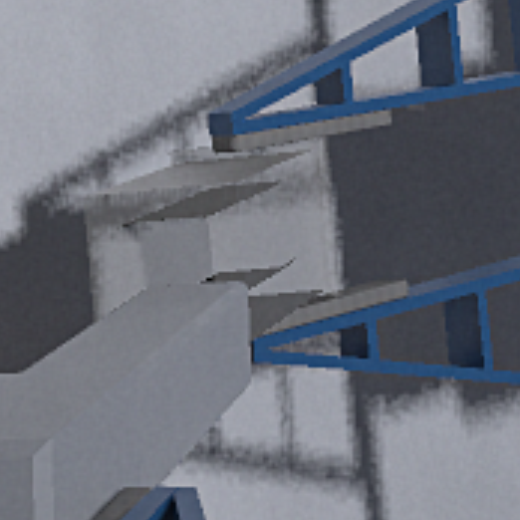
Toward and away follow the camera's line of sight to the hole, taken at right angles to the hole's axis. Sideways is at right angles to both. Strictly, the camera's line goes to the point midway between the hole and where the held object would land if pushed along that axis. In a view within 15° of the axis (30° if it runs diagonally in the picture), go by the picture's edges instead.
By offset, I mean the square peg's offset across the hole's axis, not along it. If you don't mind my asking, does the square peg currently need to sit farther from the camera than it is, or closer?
farther
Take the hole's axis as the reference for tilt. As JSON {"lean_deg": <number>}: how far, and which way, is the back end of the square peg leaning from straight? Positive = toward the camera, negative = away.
{"lean_deg": 6}
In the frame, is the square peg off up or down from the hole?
down
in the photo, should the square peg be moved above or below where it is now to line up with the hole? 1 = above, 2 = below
1
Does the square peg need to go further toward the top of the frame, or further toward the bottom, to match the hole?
Further toward the top
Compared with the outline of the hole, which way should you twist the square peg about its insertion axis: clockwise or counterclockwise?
Twist it counterclockwise.
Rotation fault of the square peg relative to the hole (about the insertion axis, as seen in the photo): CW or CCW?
CW
